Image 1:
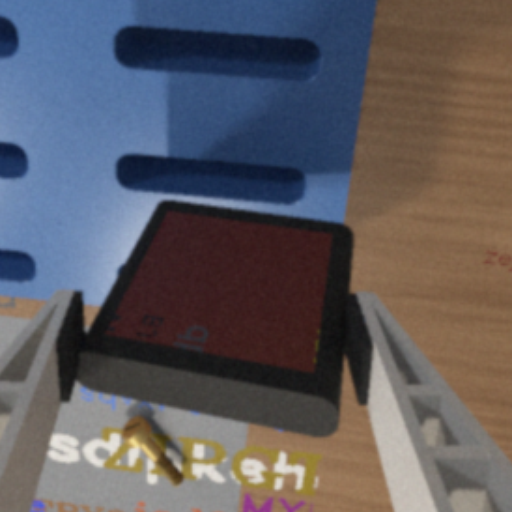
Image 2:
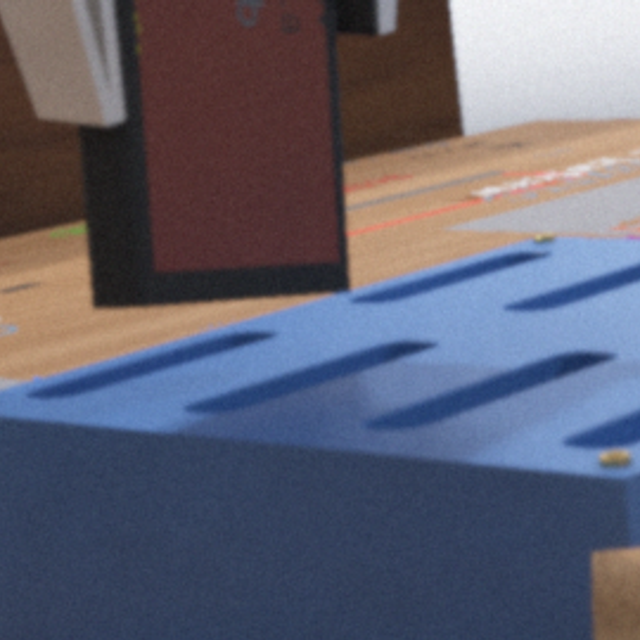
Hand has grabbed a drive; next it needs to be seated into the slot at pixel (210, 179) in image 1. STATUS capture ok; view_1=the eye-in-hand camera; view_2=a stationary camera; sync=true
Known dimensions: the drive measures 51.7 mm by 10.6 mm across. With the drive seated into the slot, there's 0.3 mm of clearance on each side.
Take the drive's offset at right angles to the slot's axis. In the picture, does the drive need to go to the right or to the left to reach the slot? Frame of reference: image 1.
It needs to go to the left.
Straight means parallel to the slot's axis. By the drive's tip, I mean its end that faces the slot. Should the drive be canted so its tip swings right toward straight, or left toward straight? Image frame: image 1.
Left
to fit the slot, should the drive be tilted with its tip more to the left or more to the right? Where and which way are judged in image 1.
left
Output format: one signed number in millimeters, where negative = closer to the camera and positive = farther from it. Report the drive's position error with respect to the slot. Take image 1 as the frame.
3.9
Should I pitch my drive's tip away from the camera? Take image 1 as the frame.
Yes.
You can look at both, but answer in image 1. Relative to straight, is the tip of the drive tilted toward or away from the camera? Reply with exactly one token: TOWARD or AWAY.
TOWARD
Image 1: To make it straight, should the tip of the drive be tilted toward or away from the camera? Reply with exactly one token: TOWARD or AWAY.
AWAY
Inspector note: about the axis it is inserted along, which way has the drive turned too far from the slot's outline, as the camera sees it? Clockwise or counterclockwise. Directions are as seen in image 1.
counterclockwise
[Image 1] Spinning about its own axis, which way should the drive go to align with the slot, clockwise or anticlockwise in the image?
It should go clockwise.
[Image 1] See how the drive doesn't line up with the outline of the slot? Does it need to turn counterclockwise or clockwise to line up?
clockwise
